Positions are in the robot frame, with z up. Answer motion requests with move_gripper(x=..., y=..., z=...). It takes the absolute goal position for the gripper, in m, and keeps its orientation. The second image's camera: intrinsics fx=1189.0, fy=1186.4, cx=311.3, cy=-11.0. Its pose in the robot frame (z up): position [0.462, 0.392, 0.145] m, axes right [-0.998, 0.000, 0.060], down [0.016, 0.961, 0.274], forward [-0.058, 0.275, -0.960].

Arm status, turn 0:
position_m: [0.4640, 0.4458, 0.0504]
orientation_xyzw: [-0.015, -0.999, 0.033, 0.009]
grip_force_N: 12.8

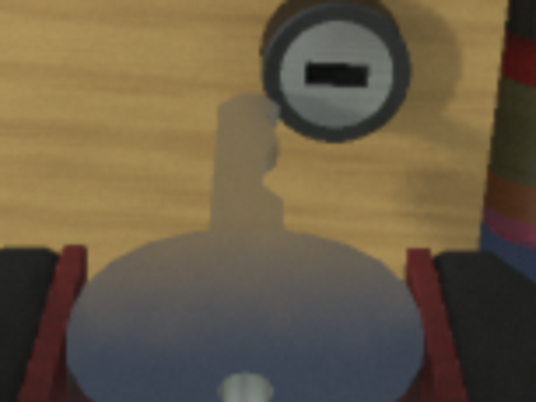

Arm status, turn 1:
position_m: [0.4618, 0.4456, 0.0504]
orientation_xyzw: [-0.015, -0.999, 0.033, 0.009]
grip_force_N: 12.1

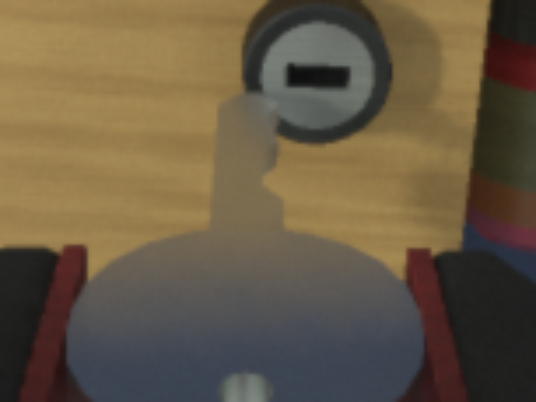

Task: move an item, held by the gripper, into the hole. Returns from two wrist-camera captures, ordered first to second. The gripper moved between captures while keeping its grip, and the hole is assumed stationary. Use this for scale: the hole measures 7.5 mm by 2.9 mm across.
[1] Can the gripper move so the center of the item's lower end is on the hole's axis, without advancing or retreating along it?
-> move_gripper(x=0.4539, y=0.4435, z=0.0504)
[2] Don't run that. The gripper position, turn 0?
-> [0.4640, 0.4458, 0.0504]
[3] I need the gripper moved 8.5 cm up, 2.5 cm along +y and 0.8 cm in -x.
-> move_gripper(x=0.4538, y=0.4706, z=0.1354)
